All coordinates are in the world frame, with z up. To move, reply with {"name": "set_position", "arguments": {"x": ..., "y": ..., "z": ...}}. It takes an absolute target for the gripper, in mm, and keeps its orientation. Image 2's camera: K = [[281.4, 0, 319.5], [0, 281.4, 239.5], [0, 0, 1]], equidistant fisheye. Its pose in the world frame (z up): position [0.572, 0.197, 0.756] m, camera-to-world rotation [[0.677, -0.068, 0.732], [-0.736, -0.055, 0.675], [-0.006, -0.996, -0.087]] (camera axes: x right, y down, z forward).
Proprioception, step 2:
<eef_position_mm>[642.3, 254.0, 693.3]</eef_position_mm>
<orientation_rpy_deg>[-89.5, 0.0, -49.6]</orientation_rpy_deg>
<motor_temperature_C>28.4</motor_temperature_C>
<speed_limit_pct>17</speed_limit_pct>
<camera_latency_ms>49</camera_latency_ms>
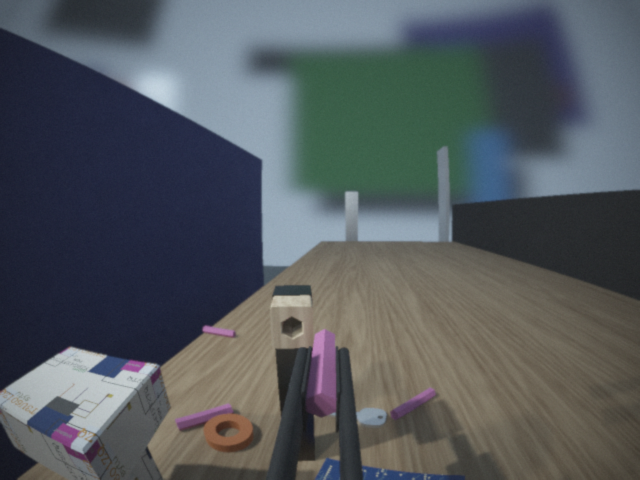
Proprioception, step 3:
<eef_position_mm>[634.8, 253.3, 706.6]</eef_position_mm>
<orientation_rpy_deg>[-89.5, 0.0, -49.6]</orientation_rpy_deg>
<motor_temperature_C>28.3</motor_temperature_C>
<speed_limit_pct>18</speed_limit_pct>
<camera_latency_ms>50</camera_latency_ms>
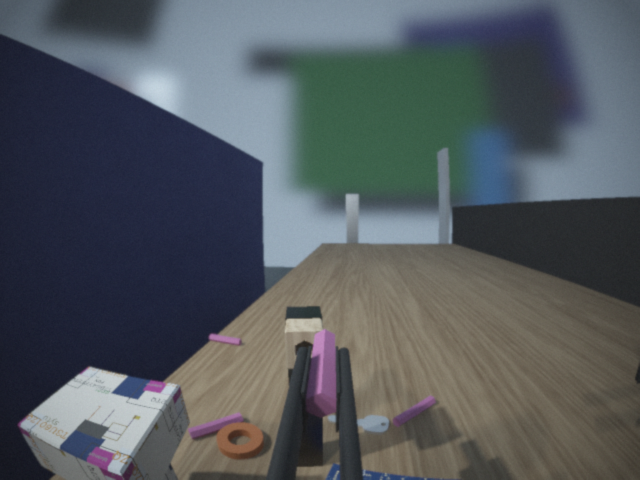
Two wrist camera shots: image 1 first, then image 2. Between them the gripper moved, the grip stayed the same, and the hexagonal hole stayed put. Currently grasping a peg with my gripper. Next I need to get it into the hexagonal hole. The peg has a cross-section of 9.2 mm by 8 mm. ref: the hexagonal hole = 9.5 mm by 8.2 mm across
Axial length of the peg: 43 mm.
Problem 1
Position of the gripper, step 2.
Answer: [642.3, 254.0, 693.3]
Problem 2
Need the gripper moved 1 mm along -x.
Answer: {"name": "set_position", "arguments": {"x": 633.8, "y": 253.3, "z": 706.6}}
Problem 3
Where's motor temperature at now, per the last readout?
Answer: 28.3 C
